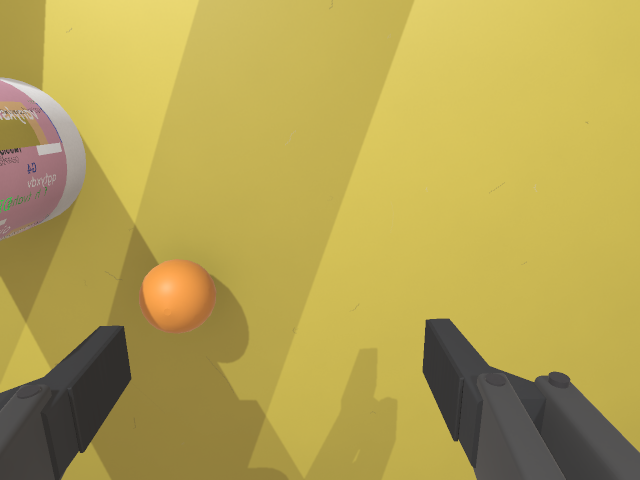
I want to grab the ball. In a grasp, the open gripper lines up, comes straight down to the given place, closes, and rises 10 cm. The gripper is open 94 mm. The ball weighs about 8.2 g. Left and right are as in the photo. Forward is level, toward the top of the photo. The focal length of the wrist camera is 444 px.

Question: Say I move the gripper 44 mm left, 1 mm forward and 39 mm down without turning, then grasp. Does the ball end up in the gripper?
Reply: Yes

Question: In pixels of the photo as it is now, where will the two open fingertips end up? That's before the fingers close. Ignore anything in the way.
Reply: (53, 300) and (290, 295)

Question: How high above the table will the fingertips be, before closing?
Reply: 17 mm

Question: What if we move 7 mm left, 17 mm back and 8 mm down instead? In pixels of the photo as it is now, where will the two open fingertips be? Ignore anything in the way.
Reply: (122, 384) and (394, 377)

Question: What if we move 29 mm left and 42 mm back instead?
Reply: (57, 462) and (334, 454)
